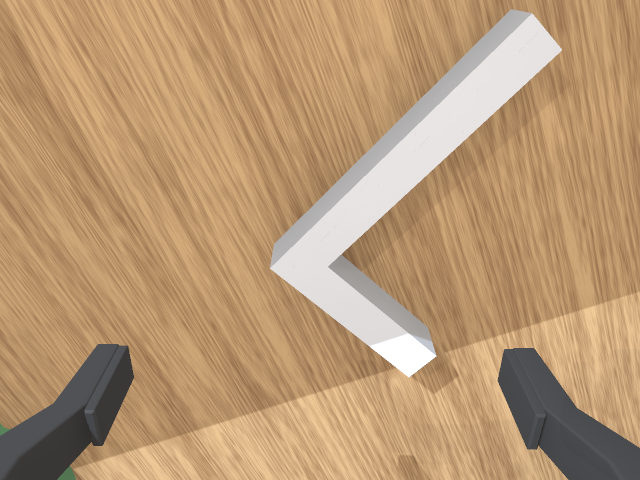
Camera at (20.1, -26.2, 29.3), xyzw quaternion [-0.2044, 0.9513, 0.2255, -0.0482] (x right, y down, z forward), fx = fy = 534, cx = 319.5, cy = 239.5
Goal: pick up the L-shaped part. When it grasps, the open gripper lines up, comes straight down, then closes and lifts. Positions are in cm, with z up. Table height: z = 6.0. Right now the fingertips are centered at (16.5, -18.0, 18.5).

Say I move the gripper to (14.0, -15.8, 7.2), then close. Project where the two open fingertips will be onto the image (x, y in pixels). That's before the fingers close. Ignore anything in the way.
(246, 256) and (446, 258)

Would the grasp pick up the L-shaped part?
Yes
